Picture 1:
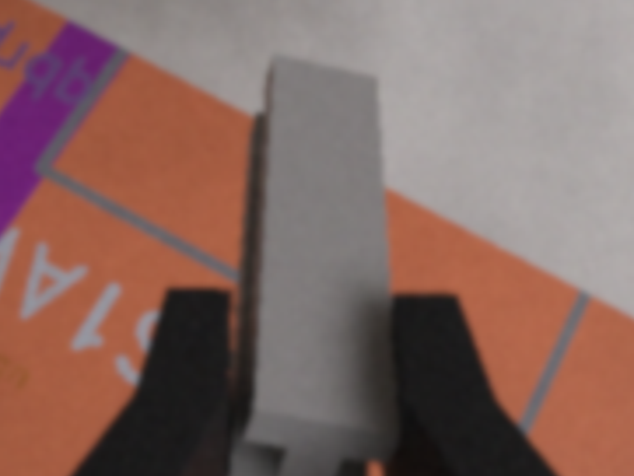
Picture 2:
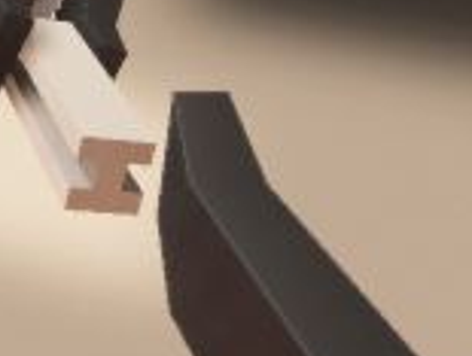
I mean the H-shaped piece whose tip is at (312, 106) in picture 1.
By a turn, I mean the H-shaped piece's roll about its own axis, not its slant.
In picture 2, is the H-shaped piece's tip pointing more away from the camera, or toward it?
Toward
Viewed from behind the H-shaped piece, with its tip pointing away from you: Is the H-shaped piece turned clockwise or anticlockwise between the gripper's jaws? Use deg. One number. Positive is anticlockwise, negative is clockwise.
-12
